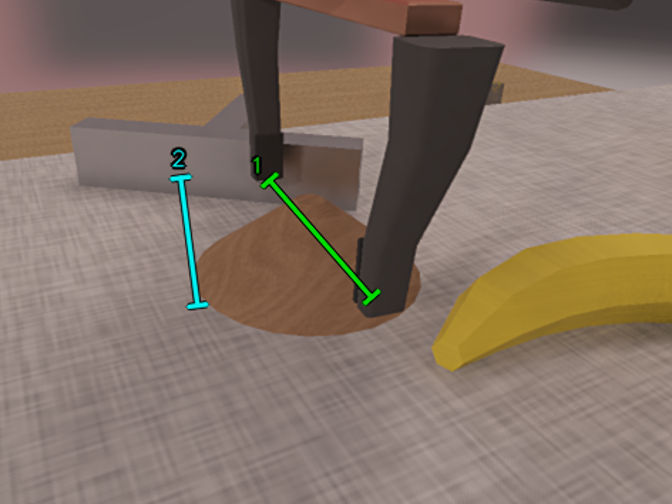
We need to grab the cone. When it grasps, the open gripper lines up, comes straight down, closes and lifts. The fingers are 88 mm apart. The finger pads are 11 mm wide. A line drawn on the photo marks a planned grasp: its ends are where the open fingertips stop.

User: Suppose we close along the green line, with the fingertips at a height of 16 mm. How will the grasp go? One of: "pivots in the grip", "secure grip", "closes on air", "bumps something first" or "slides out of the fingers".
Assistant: slides out of the fingers
